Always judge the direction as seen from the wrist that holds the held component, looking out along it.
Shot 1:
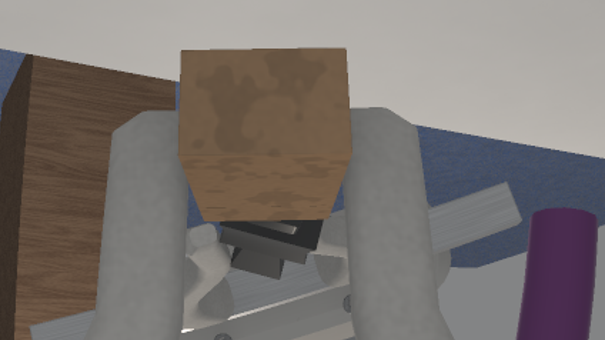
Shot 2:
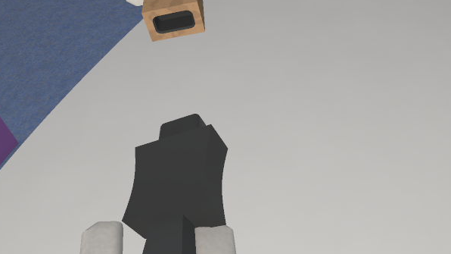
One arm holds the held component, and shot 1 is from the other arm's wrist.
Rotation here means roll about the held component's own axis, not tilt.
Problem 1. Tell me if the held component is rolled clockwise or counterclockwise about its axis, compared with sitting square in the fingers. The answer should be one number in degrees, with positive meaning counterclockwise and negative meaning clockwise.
31
